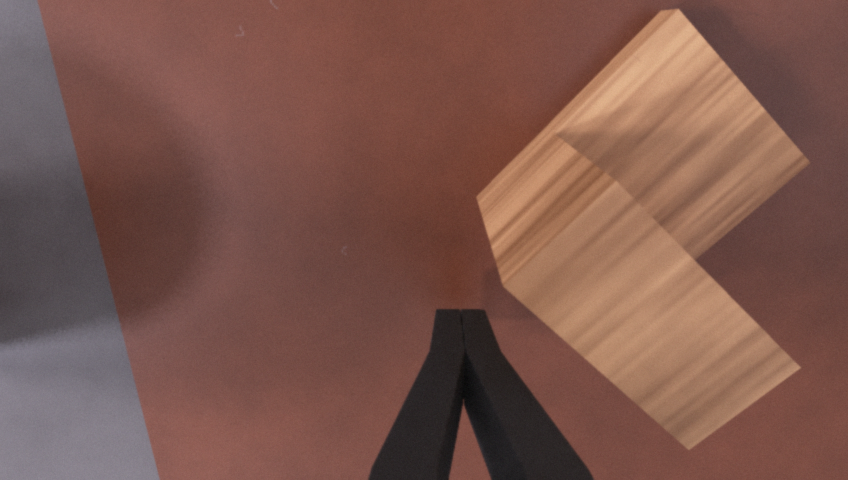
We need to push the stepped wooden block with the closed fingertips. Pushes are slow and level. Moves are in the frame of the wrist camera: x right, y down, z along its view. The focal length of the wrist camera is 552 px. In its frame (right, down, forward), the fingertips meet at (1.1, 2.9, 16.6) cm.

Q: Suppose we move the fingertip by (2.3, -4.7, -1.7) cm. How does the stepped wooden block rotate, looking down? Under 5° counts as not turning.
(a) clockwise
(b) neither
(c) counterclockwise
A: a

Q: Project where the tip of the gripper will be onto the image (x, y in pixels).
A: (547, 170)

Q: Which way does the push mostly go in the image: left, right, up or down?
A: up

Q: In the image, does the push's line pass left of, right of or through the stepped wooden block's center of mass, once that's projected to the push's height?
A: Left of it

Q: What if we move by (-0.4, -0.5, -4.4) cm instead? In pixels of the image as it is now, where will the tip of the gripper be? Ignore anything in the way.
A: (455, 348)

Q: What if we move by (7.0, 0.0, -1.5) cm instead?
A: (720, 344)

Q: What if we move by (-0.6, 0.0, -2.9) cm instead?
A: (442, 354)
